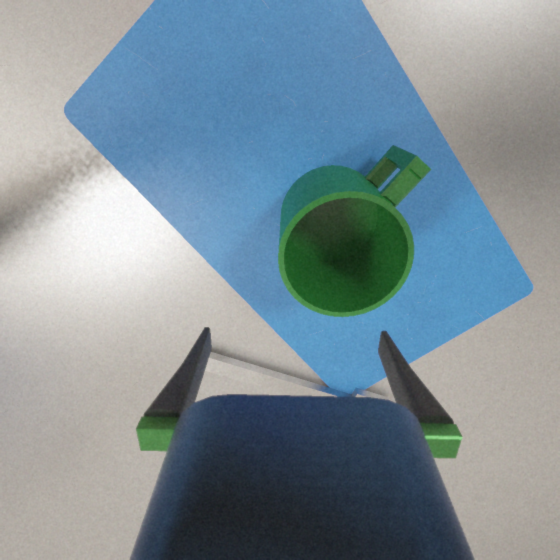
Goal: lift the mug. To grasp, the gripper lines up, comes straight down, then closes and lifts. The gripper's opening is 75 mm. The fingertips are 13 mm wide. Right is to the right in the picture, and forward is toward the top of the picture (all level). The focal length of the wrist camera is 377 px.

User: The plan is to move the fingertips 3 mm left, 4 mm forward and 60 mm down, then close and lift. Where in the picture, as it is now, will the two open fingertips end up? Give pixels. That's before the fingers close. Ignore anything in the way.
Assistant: (223, 273) and (352, 275)

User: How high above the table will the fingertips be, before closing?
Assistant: 93 mm

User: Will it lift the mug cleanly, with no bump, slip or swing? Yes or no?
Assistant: No

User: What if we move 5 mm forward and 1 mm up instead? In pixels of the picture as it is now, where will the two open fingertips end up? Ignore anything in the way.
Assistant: (209, 328) and (381, 332)

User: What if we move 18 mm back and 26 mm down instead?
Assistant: (223, 338) and (364, 341)
